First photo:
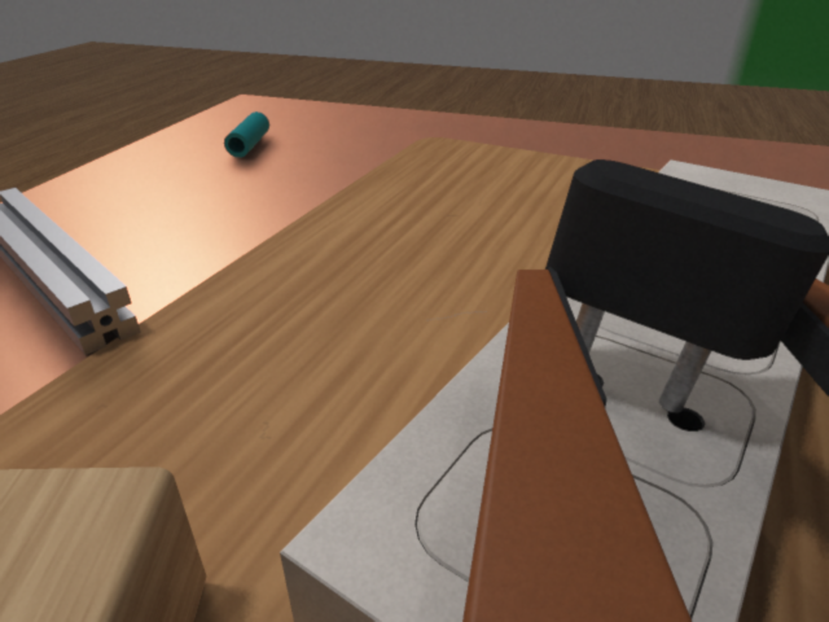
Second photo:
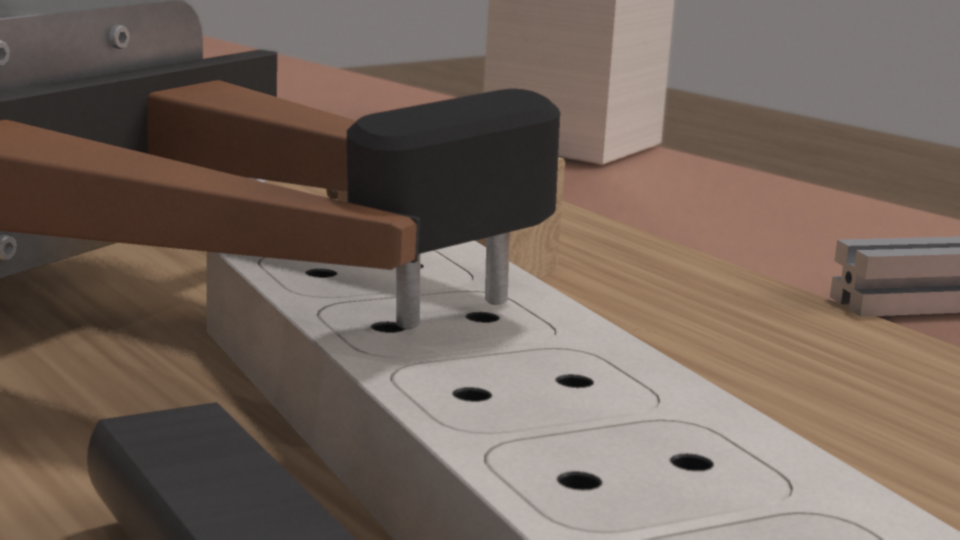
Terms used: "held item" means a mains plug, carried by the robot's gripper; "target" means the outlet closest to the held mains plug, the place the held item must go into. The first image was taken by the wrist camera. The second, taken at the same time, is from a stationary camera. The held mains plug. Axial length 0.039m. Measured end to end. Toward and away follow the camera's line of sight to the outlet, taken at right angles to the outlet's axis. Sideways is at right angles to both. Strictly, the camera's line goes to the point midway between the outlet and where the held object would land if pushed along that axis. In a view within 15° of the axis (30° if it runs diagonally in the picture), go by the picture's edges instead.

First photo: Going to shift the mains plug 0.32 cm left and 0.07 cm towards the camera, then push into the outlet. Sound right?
No. That move goes the wrong way. Swing the mains plug's tail end 7° left and 6° towards the camera, pivoting on its tip. Turn it 6° clockwise, as seen from its tail end. Move the mains plug 0.32 cm right and 0.07 cm towards the camera. Then guide it straight in.
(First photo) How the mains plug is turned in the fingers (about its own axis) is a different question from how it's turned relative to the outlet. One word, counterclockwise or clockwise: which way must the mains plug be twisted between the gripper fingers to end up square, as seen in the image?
counterclockwise
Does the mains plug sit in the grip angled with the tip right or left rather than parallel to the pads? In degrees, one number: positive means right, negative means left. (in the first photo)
-9
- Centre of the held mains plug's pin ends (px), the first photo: (619, 386)
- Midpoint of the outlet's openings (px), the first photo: (634, 398)
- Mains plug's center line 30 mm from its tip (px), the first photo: (678, 245)
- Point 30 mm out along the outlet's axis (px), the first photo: (672, 260)
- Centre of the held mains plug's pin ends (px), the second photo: (452, 312)
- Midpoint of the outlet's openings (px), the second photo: (436, 322)
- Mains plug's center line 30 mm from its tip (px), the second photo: (455, 160)
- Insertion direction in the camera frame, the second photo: [-0.06, 0.96, 0.29]
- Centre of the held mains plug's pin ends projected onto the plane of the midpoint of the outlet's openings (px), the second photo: (452, 320)
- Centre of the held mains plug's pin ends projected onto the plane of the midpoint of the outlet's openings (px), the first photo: (617, 392)
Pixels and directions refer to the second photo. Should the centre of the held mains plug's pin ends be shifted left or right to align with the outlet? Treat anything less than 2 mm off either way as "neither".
Left
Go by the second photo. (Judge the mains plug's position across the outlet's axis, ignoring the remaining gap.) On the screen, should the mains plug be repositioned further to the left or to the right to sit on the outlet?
It should be repositioned further to the left.
